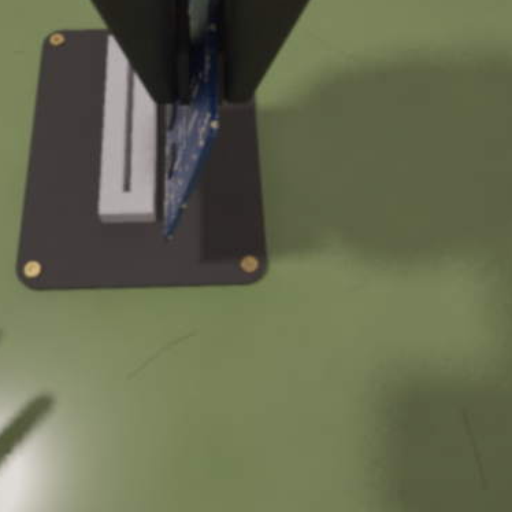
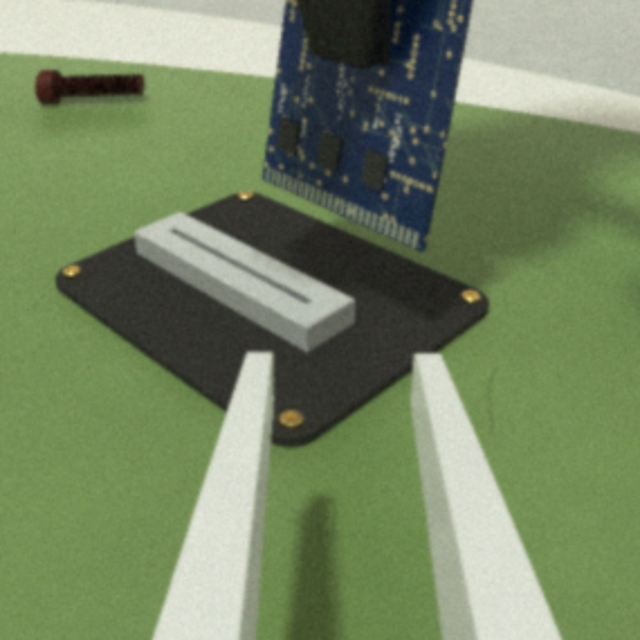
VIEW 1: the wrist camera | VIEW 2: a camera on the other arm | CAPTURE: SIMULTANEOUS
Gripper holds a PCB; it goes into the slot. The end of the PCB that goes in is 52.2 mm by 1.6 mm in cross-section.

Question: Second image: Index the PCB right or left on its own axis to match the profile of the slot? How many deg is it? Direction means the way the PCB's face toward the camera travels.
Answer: Right, 1°
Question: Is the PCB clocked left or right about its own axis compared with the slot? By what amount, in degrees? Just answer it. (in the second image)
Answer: Left, 1°
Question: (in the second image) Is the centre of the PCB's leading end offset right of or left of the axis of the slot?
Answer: Right
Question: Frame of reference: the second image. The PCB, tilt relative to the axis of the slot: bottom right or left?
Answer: Left
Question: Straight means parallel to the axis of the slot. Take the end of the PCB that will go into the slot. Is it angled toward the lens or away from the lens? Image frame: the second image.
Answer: Toward the lens
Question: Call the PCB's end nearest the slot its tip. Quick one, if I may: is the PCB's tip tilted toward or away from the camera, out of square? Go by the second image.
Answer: Toward
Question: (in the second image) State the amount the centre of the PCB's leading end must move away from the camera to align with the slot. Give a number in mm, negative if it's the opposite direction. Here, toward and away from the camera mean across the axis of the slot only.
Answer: 6.8
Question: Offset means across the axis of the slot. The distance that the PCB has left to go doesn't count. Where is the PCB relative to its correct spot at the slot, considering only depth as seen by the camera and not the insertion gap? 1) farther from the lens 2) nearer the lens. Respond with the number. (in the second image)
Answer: 2
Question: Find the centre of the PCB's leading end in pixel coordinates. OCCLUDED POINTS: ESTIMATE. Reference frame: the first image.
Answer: (169, 152)
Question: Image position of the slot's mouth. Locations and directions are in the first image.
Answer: (129, 116)
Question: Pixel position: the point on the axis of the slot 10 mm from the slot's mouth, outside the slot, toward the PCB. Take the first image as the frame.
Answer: (125, 99)
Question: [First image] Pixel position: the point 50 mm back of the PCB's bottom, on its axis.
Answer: (204, 37)
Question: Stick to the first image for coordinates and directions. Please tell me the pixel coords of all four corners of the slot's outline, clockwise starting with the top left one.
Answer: (128, 50), (134, 50), (130, 191), (123, 191)
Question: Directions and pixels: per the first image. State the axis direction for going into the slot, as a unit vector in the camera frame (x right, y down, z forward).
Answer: [0.00, 0.44, 0.90]
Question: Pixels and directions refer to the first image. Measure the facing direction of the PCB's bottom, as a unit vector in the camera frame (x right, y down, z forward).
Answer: [-0.19, 0.42, 0.89]
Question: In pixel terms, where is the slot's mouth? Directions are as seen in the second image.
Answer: (235, 261)
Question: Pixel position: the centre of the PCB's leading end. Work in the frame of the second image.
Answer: (337, 212)
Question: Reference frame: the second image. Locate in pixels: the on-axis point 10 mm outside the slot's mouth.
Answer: (233, 226)
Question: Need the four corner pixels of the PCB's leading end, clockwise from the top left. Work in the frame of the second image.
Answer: (263, 180), (268, 180), (423, 250), (418, 251)
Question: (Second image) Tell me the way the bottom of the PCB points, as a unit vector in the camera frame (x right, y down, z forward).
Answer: [-0.14, 0.91, 0.38]
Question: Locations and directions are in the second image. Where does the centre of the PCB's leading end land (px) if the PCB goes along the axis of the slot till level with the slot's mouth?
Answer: (336, 273)
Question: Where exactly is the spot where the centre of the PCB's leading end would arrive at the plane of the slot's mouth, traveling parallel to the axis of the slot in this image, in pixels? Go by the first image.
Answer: (172, 178)
